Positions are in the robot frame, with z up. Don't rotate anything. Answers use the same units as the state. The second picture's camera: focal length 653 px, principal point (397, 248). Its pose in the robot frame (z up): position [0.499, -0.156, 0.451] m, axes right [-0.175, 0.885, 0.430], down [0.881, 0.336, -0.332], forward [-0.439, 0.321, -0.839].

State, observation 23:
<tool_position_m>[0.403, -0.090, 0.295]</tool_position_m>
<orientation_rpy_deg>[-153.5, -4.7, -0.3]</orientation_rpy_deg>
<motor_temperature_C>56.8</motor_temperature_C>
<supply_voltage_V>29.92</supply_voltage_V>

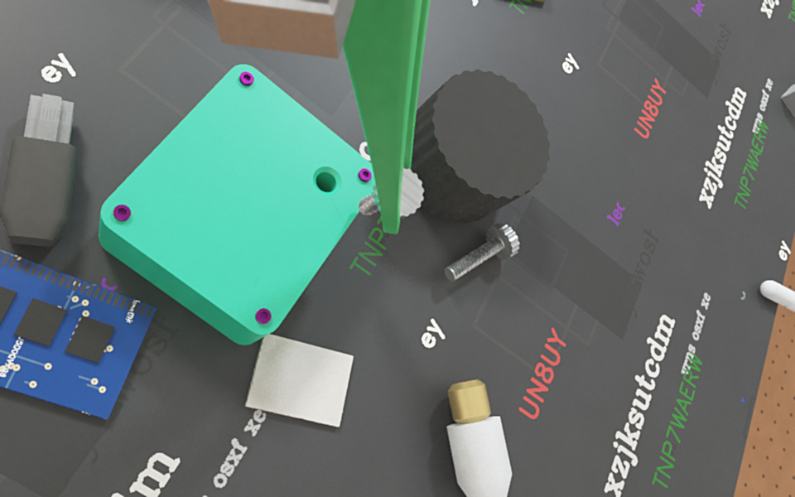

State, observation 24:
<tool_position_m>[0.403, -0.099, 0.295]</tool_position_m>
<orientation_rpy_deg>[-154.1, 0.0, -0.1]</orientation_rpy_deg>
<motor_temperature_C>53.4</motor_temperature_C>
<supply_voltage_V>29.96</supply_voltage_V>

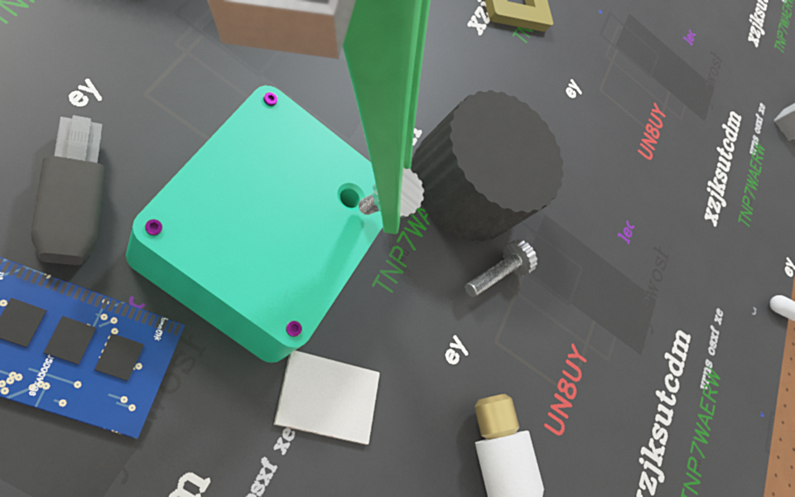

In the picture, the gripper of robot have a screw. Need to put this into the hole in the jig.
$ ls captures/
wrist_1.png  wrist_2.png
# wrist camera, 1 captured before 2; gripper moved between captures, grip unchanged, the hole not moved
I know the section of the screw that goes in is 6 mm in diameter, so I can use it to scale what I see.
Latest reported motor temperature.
53.4 C

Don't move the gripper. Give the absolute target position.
[0.403, -0.099, 0.295]

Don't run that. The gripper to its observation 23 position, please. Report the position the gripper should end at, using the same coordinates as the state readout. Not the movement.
[0.403, -0.090, 0.295]
